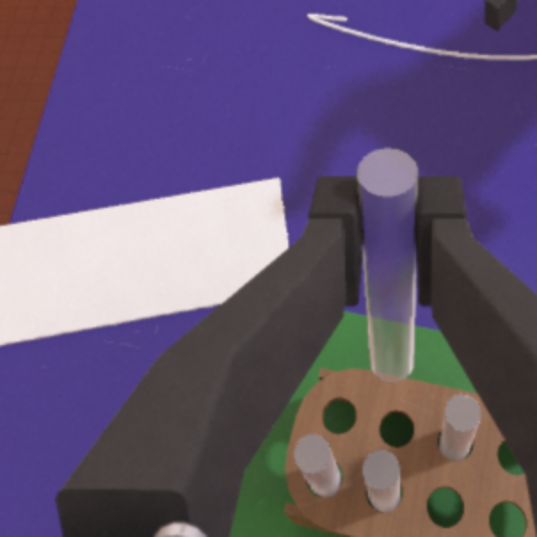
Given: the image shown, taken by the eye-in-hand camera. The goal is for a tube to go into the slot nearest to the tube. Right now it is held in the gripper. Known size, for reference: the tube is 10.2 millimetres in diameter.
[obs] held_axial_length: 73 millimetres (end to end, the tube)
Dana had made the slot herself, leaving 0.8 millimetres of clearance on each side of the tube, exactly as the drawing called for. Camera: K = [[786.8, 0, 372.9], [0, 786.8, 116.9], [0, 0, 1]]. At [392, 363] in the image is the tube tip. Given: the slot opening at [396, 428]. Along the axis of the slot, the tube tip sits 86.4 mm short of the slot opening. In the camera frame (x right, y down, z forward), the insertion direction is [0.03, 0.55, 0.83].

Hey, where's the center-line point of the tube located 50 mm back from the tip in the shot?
[389, 247]
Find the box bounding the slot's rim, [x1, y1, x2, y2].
[378, 410, 414, 447]
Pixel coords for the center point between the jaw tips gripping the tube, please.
[389, 221]
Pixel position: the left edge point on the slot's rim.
[378, 428]
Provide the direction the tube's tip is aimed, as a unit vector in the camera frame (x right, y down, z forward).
[0.03, 0.67, 0.74]
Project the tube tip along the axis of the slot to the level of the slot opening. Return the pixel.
[395, 440]
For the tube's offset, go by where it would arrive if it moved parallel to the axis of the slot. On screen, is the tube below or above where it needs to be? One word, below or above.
below
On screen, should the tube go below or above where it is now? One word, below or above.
above
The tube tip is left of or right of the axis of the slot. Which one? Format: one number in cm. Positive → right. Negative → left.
0.0
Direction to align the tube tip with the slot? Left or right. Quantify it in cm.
0.0 cm
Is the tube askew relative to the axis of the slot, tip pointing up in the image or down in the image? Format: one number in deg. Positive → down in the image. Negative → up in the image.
9
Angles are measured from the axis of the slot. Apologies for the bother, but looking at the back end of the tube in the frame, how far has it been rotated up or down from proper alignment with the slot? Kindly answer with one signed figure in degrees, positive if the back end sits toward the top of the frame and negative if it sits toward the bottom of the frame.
+9°
